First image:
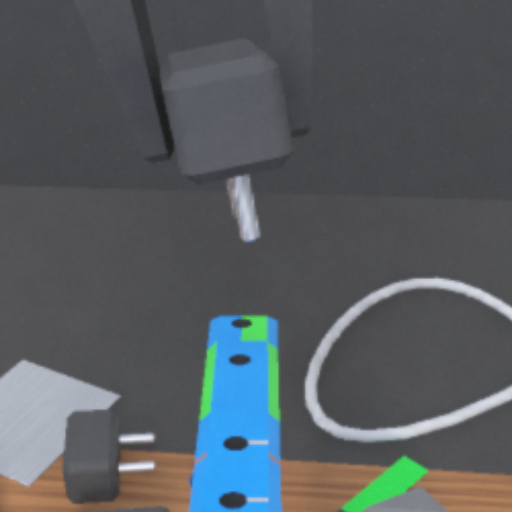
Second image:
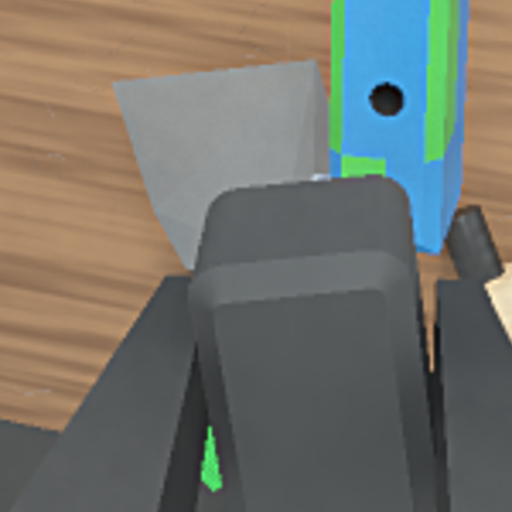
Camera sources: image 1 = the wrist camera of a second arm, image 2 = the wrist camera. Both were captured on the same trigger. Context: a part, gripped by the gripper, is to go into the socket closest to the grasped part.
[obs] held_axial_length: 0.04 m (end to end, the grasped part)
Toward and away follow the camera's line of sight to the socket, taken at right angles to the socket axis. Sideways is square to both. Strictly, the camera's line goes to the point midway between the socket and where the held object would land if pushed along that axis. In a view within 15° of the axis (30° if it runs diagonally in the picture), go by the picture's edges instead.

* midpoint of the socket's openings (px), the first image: (240, 340)
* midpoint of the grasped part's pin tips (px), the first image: (246, 227)
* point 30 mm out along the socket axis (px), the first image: (239, 227)
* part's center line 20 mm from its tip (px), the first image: (230, 143)
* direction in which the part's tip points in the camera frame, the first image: [0.18, 0.90, 0.41]
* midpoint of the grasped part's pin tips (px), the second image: (331, 250)
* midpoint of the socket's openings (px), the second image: (385, 159)
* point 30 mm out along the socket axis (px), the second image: (343, 243)
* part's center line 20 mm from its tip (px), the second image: (325, 334)
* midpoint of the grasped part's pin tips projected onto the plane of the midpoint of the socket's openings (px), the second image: (373, 166)
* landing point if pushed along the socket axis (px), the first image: (247, 338)

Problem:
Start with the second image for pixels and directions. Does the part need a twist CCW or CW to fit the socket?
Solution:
It needs an 8° twist CW.

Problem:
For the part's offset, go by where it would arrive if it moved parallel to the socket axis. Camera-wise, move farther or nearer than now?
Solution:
Nearer

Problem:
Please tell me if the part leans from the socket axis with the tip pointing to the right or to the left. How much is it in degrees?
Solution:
11 deg left

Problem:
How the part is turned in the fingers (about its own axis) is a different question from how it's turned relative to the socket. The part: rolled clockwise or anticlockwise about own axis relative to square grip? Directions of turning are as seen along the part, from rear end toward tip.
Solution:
anticlockwise

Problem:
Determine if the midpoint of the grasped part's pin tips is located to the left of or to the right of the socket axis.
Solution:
left

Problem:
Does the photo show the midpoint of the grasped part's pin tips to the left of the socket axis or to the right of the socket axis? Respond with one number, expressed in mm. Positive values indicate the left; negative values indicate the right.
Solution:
1
